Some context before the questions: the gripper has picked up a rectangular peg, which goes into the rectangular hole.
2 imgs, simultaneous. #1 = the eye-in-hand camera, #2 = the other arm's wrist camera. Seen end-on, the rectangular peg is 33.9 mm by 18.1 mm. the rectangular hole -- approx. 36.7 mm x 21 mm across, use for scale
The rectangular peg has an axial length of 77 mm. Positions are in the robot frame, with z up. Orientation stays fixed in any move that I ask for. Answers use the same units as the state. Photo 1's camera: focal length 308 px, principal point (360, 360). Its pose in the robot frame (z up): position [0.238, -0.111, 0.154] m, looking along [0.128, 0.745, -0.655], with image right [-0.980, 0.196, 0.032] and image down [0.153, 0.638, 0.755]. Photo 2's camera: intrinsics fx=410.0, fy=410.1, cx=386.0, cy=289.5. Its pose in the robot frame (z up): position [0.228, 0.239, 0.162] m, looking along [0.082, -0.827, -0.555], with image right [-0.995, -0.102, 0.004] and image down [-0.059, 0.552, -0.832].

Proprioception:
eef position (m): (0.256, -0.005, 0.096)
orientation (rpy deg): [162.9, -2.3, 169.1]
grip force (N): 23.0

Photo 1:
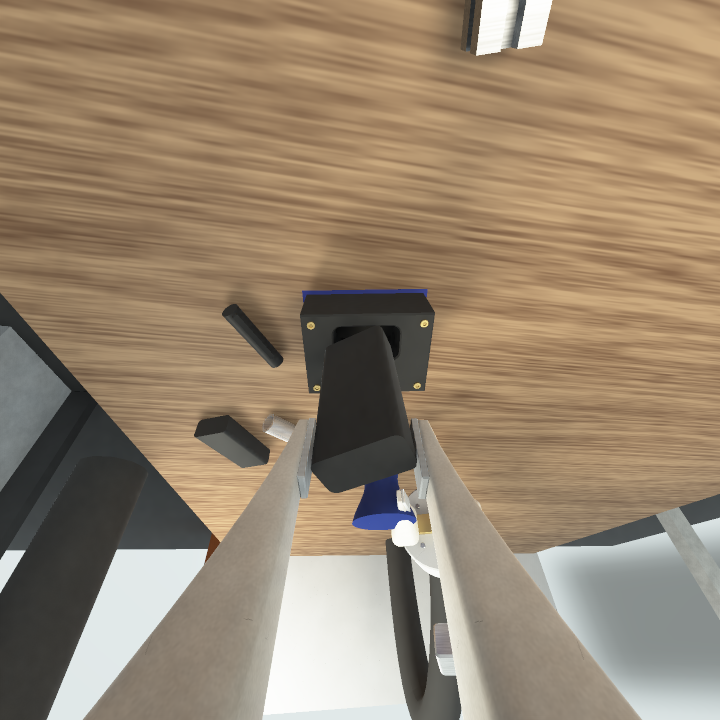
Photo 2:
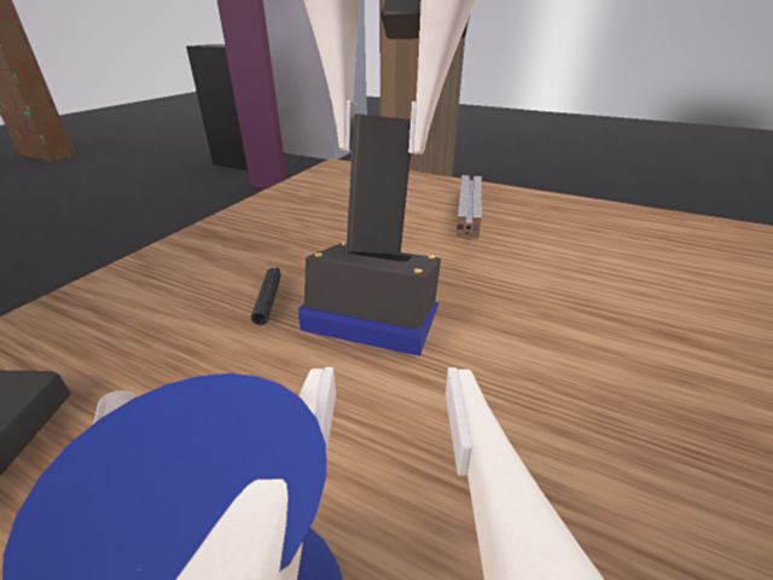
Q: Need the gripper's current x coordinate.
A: 0.256
